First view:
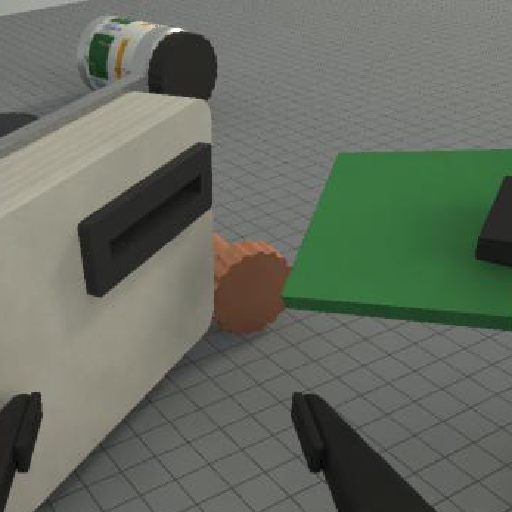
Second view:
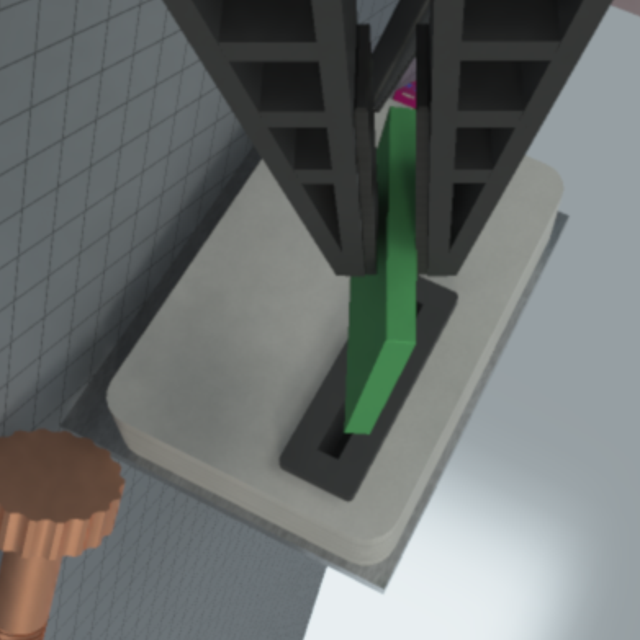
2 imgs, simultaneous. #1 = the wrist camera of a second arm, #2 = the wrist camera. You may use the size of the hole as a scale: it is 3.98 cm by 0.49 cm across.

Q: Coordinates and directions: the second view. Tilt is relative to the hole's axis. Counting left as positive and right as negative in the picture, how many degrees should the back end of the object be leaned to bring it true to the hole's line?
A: 8°
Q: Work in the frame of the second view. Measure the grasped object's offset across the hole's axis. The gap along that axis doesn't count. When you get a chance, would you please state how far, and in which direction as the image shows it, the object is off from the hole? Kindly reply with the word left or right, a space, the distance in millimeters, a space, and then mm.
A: left 3 mm
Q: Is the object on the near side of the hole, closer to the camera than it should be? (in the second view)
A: Yes
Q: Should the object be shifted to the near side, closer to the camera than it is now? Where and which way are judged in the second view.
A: No
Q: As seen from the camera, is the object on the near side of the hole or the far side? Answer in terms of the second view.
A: near
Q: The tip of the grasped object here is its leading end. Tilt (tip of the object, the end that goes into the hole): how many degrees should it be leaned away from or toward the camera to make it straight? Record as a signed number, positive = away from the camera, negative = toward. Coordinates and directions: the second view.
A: -4°
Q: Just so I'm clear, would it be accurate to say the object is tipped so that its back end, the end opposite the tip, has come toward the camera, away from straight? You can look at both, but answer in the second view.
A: Yes
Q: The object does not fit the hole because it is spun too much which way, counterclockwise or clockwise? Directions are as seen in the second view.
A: counterclockwise
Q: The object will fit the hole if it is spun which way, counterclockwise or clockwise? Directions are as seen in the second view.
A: clockwise
